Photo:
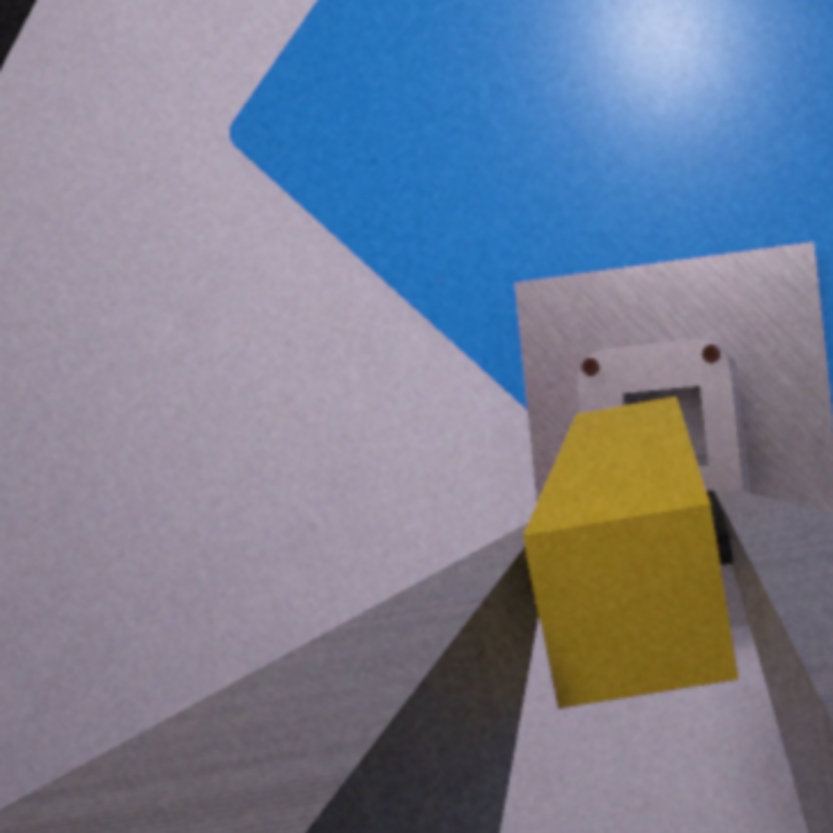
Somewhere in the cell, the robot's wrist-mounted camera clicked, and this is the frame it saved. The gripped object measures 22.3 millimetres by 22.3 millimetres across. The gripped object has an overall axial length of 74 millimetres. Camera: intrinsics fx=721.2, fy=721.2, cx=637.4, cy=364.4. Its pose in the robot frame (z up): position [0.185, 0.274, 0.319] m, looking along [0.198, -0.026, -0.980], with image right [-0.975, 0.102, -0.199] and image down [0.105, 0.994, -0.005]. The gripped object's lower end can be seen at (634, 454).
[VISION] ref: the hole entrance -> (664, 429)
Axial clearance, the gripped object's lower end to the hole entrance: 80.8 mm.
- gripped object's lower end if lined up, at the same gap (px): (605, 458)
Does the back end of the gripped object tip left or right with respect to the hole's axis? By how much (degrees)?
right, 11°
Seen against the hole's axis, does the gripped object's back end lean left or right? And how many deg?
right, 11°
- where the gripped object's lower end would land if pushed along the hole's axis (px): (684, 425)
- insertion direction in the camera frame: [0.20, 0.01, 0.98]
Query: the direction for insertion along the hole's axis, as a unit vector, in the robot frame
[0.00, 0.00, -1.00]
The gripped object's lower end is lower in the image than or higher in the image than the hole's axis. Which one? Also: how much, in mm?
higher, 1.1 mm
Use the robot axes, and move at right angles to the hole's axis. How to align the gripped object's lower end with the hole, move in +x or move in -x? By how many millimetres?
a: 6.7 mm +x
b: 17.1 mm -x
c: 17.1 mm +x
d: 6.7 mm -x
a
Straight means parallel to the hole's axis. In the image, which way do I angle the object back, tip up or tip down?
Tip down
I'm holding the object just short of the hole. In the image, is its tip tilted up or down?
Up
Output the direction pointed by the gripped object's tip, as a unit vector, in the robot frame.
[0.18, -0.15, -0.97]
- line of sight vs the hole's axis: 10°
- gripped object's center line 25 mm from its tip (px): (634, 487)
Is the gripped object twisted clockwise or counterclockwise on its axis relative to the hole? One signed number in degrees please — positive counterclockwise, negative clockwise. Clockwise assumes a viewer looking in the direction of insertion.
3
